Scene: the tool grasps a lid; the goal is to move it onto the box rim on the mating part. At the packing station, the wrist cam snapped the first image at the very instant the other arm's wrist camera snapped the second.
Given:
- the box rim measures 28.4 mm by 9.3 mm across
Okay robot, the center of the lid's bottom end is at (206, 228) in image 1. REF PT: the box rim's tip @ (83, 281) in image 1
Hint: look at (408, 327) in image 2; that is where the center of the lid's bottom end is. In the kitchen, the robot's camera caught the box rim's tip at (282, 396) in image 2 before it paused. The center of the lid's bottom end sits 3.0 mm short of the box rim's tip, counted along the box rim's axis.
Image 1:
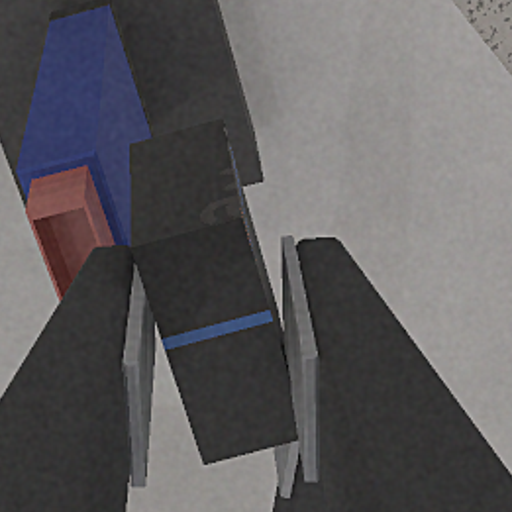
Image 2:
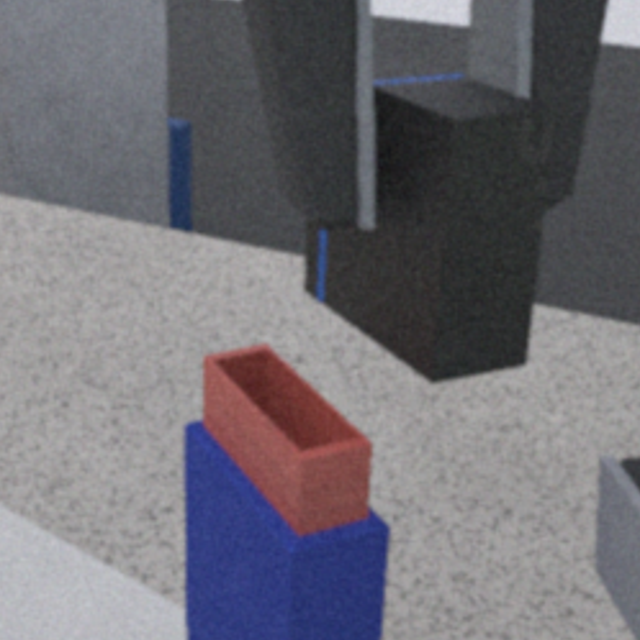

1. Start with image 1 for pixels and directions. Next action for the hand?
Swing the lid's tail end 3 deg to the far side, pivoting on its leading end. Move the lid 19 mm left and 11 mm to the far side. Then push it straight on.
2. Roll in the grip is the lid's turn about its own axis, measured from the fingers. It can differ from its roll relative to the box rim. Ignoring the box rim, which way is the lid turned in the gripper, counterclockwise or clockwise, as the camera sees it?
It's turned counterclockwise in the gripper.
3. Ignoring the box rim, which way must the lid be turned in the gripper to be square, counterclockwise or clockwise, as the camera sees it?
It must be turned clockwise in the gripper.
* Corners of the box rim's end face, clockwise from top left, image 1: (25, 211), (84, 196), (137, 347), (82, 361)
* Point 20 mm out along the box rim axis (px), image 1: (75, 358)
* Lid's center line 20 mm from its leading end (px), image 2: (419, 182)
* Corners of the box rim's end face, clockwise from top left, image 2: (202, 355), (266, 343), (373, 443), (302, 460)
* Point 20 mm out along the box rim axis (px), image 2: (287, 248)
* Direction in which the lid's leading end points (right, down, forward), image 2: [-0.02, 0.92, 0.39]
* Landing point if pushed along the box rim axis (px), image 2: (406, 347)
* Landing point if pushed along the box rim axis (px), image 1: (205, 218)
